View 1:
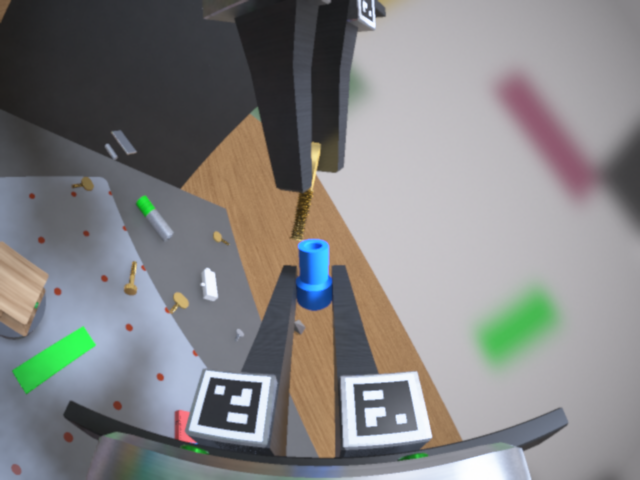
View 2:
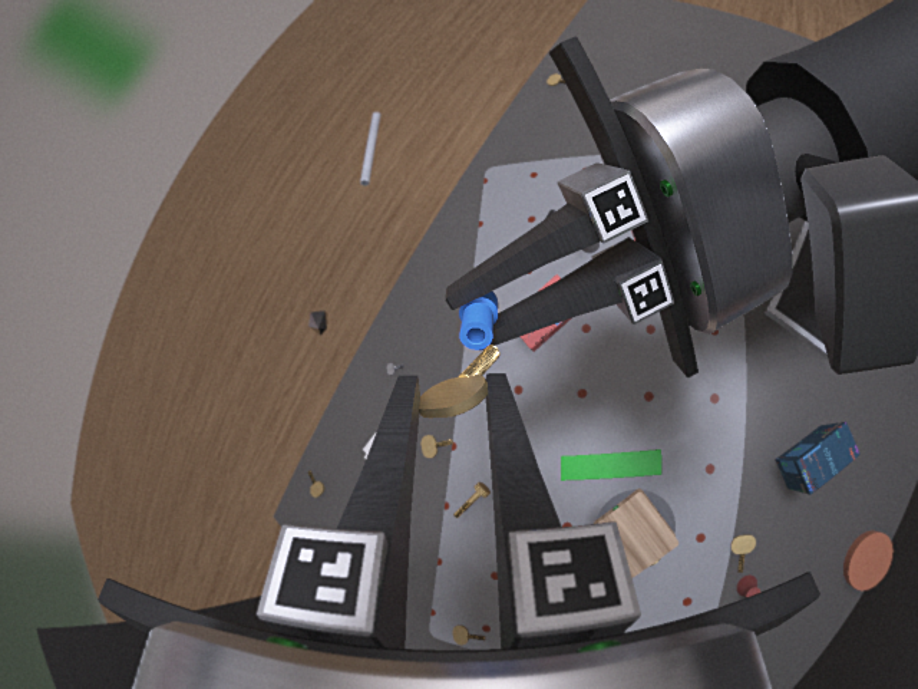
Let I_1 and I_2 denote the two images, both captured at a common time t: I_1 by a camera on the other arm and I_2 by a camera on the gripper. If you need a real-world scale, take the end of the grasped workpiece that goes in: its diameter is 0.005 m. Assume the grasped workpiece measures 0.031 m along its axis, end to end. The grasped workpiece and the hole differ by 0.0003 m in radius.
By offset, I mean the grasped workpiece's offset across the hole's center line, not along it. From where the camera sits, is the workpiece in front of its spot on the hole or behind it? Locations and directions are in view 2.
behind
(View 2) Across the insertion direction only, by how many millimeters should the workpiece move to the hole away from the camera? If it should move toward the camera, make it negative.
-2.8 mm
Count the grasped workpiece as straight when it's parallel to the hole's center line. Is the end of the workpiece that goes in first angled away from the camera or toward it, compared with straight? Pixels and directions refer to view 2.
toward
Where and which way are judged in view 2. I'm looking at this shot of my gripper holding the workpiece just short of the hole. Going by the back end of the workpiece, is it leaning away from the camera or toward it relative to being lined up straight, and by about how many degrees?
Away from the camera, 2°
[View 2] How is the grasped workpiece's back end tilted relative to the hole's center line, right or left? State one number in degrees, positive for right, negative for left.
-26
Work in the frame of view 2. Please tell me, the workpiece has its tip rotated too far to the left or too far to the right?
Too far to the right.
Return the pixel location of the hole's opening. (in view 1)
[313, 245]
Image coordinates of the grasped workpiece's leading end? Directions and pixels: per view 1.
[296, 239]
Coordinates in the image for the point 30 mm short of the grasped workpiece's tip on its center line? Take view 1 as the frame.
[315, 150]
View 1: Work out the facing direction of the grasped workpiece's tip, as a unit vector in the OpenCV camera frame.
[-0.20, 0.98, 0.03]
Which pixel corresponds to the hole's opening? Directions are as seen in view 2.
[476, 336]
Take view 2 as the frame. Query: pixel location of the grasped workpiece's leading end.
[493, 351]
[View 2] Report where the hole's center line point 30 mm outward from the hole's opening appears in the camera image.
[469, 401]
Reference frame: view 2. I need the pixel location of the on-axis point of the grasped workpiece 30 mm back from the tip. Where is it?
[438, 411]
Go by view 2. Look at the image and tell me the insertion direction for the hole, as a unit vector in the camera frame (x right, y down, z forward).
[0.09, -0.55, 0.83]
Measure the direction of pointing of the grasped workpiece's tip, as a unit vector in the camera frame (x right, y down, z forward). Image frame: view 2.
[0.52, -0.48, 0.70]
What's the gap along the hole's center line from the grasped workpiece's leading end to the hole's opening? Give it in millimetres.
3.6 mm
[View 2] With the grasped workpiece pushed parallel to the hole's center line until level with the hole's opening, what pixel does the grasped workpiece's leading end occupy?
[493, 345]
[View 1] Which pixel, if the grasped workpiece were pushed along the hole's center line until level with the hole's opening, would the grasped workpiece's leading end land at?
[296, 249]
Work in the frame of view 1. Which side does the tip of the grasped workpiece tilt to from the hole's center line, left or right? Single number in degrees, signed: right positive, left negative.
-13
